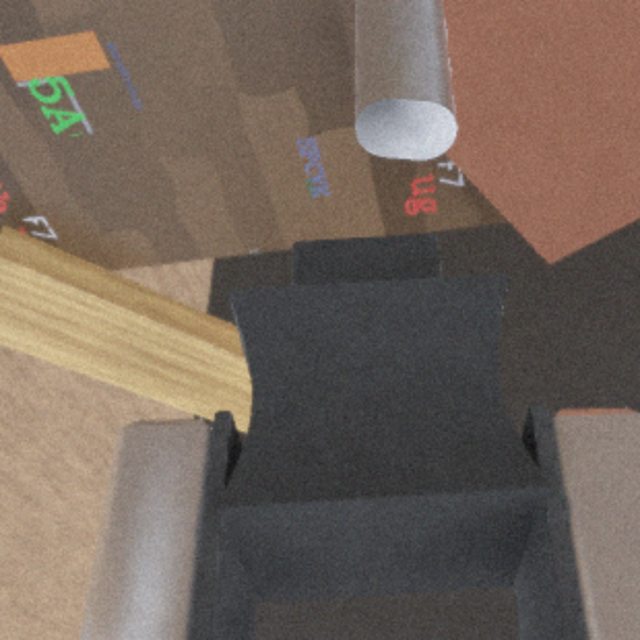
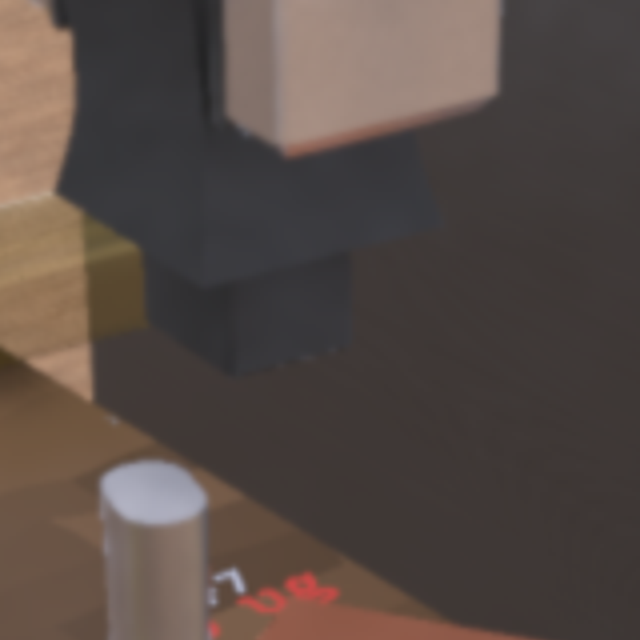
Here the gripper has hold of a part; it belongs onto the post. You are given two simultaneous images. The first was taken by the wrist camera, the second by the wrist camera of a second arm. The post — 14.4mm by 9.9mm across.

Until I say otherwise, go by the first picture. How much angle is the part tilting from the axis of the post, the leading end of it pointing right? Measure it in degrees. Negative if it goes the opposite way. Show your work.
Leading end at (365, 273)
30 mm back along its center line: (379, 466)
If it were straight, that would be at (368, 465)
The difference has a component of 10.7 px right
At about 8.54 px/mm, that's 10.7 / 8.54 = 1.3 mm
Its rear end leans asin(1.3 / 30) = 2° that way, so its leading end points left
So: -2

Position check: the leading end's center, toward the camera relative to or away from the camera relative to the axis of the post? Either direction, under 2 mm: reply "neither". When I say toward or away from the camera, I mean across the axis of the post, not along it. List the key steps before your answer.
The first picture: leading end at (365, 273), post at (406, 130)
The second picture: leading end at (247, 333), post at (153, 492)
Let g be the gap along the axis, d the offset away from the first picture's camera, and s the offset to the right in the first picture
s ≈ -6.3 mm
In the first picture it looks 18.1 mm out along the axis: 0.62 g + 0.79 d + 0.03 s = 18.1
In the second picture it looks 15.8 mm out along the axis: 0.88 g + 0.22 d + 0.42 s = 15.8
Solving: g = 18.9 mm, d = 8.3 mm
So: away

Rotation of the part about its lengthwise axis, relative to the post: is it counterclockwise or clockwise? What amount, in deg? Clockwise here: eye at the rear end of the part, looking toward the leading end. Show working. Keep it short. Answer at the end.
Across its leading end, its midline runs from (296, 277) to (435, 269)
Matched to the post, that would run from (296, 271) to (434, 276)
So it's rolled about 8° counterclockwise
So: counterclockwise, 8°

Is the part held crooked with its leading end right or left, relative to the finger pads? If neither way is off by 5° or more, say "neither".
neither

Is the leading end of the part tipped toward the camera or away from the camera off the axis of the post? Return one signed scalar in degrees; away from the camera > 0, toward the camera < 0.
0

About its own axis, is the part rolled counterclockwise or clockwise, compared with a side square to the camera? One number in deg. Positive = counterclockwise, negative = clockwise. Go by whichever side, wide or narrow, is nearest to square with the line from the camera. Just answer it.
-1
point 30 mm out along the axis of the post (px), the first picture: (415, 292)
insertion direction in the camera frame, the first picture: [-0.01, -0.84, 0.54]
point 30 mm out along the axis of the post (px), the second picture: (141, 231)
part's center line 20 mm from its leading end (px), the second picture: (240, 144)
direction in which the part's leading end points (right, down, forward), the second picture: [0.07, 0.84, 0.53]
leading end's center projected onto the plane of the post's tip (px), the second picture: (250, 494)
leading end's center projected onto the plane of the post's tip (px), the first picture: (364, 179)

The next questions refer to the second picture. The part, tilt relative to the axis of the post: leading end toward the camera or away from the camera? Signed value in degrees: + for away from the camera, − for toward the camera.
-2
